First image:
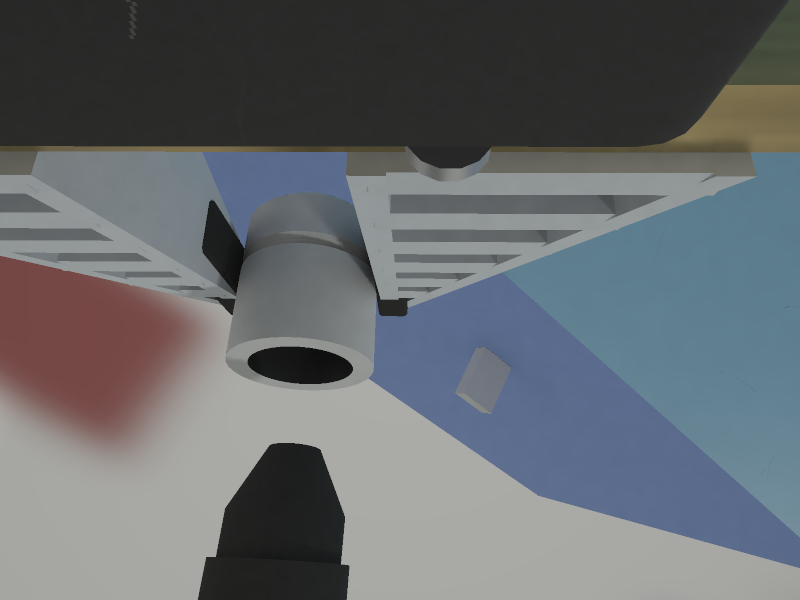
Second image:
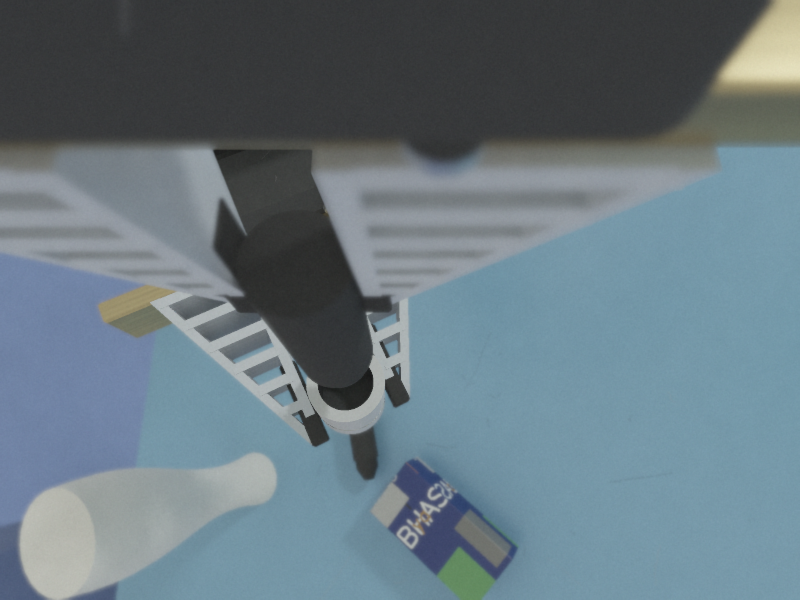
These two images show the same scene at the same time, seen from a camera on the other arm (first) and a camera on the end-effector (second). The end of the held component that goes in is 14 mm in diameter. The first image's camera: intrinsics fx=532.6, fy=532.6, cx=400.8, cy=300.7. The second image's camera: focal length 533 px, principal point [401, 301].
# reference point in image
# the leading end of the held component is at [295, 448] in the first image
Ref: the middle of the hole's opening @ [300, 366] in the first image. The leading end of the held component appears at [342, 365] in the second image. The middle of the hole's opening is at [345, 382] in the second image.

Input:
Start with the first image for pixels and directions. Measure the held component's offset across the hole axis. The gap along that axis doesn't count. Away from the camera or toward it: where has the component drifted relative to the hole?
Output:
Toward it
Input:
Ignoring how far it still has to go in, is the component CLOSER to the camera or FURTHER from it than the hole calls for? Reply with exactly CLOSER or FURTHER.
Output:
CLOSER
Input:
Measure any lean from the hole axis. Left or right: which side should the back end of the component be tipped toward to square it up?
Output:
Right
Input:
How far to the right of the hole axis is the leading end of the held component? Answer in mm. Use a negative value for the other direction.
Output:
0.4
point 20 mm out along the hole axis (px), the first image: [284, 523]
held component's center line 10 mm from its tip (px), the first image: [283, 535]
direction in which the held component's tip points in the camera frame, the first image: [0.05, -0.88, 0.47]
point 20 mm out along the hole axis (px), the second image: [339, 361]
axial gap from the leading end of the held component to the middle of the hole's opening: 11.4 mm
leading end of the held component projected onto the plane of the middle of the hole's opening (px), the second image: [345, 376]
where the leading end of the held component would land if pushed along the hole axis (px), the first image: [304, 363]
